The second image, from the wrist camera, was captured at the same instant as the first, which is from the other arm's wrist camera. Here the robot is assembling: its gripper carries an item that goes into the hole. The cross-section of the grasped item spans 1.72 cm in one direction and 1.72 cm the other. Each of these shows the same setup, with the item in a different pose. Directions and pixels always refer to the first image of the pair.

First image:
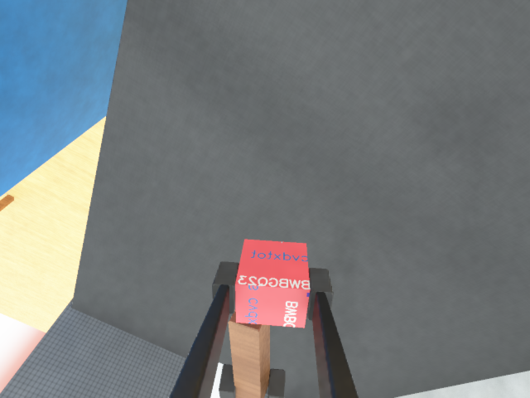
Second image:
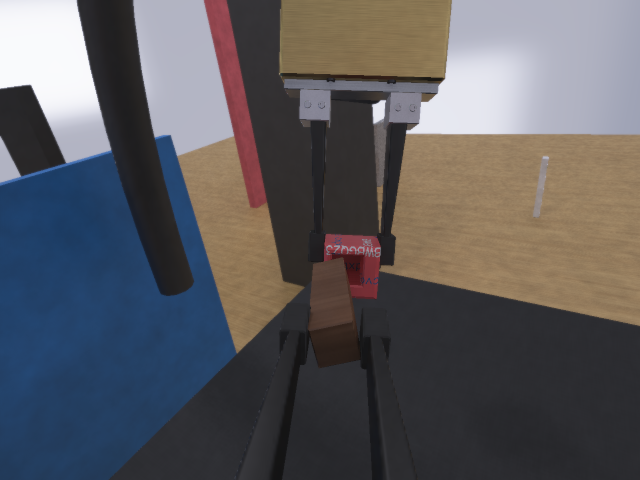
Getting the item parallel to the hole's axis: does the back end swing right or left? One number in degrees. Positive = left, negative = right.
2
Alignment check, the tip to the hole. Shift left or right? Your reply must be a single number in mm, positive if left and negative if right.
-8.9
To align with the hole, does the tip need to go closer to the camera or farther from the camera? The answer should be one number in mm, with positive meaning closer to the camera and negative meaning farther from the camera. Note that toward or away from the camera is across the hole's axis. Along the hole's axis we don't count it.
0.4
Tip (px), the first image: [249, 313]

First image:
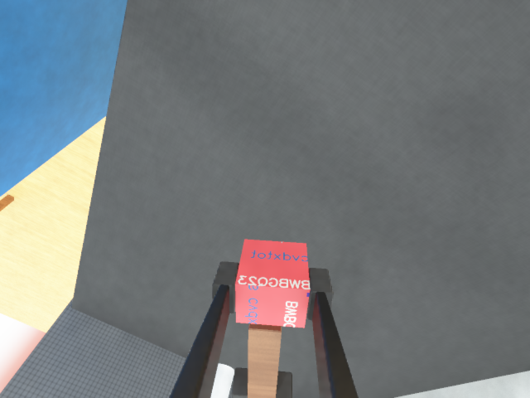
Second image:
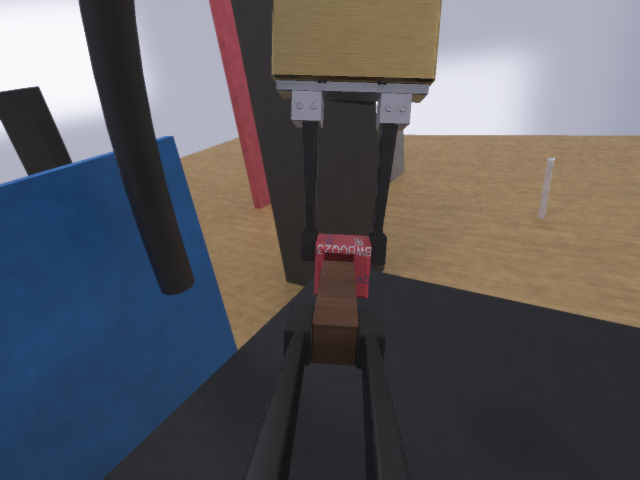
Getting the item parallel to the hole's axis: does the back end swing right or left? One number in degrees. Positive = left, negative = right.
0
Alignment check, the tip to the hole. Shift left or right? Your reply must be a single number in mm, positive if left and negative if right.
0.0
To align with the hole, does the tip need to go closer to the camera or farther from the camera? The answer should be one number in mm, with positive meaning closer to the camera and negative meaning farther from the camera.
0.0
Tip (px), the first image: [266, 316]

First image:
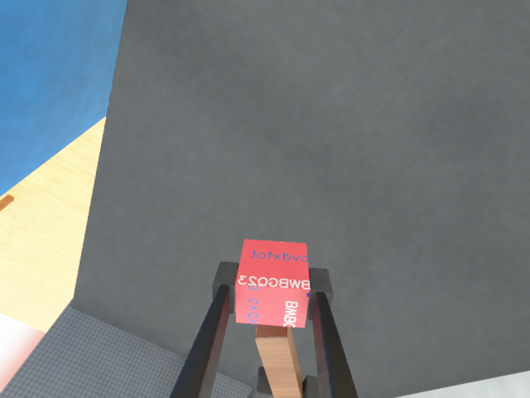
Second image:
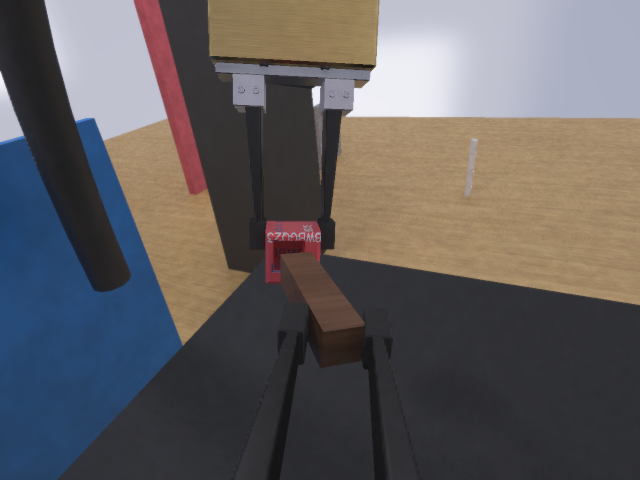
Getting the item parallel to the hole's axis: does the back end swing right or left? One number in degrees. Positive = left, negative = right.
12
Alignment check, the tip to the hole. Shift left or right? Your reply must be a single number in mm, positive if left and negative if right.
3.2
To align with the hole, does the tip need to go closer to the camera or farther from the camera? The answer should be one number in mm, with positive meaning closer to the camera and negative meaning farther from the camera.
0.3
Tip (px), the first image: [271, 323]

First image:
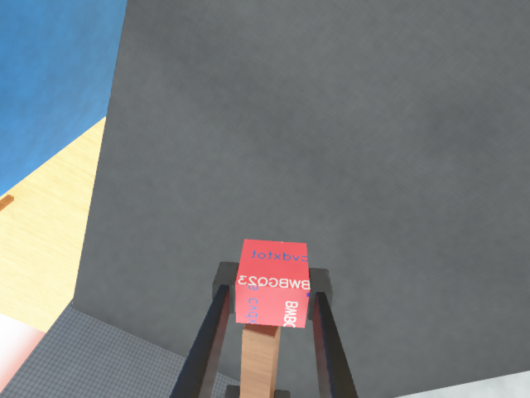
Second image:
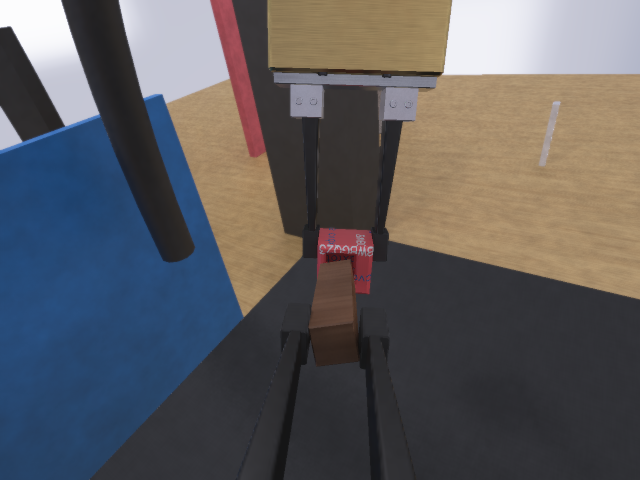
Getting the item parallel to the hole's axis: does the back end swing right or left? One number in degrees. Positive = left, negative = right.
-1
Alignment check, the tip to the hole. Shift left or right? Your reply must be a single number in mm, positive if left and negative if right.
-1.4
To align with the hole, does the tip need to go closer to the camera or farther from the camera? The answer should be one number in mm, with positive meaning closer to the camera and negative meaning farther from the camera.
-1.7
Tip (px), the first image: [263, 321]
